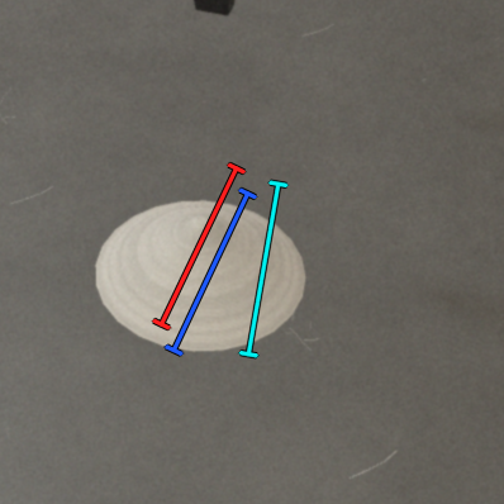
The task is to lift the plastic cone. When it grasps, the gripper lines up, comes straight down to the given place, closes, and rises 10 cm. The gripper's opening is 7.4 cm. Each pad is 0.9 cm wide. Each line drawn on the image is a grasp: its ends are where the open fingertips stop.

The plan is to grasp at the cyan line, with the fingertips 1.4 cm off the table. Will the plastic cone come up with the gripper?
No
